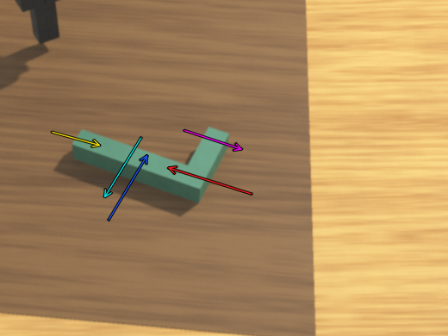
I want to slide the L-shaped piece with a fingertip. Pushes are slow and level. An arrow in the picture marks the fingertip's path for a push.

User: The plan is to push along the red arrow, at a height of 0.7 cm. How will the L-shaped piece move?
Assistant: It slides along with almost no turn.
